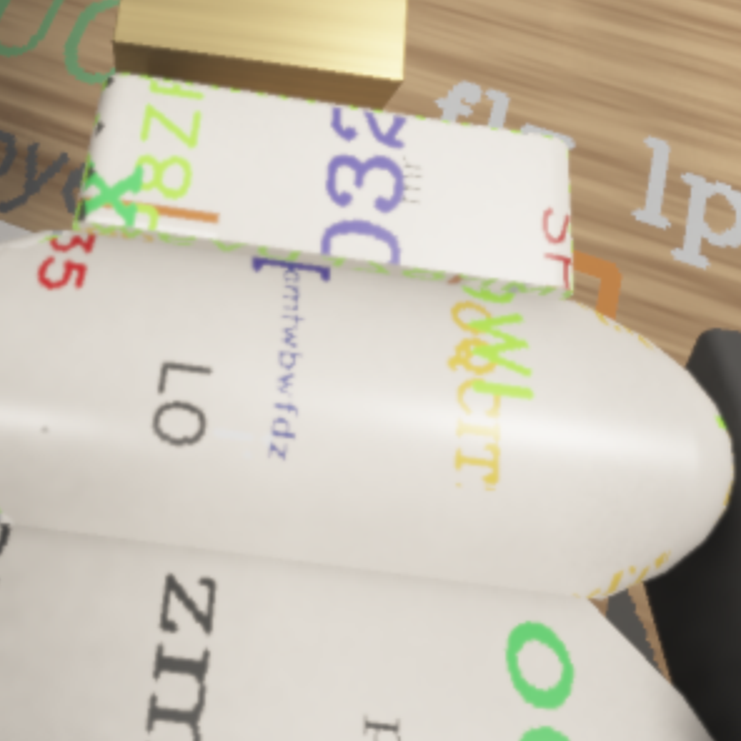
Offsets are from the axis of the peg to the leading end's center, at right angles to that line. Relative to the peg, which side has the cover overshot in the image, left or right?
Right
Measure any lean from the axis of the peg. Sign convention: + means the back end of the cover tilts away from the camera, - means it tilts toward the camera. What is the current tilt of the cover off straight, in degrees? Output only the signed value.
-4.6
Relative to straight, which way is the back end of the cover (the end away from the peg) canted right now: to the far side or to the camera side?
Camera side
